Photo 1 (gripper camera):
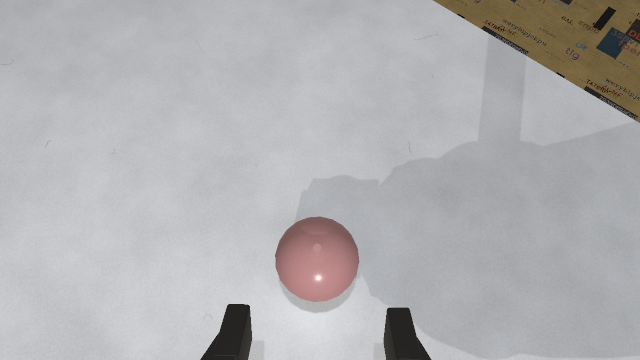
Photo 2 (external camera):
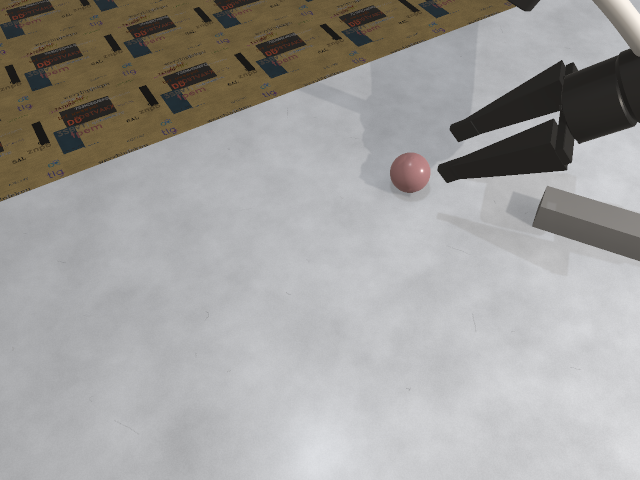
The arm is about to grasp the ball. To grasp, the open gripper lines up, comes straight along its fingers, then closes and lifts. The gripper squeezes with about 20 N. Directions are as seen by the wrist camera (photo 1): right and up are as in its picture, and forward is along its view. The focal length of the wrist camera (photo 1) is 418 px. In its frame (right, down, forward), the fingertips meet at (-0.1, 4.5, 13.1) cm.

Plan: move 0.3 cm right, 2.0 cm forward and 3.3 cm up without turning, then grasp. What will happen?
The fingers miss it, and close on air.
